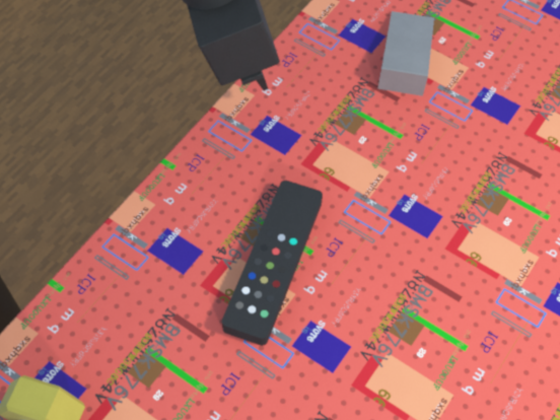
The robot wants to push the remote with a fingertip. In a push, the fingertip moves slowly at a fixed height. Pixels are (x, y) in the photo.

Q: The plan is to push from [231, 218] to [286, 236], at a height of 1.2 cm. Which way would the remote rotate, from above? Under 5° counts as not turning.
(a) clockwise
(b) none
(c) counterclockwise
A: a

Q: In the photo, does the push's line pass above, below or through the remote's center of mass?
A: Above it

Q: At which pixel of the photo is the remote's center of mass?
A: [274, 259]

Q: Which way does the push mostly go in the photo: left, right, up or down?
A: right
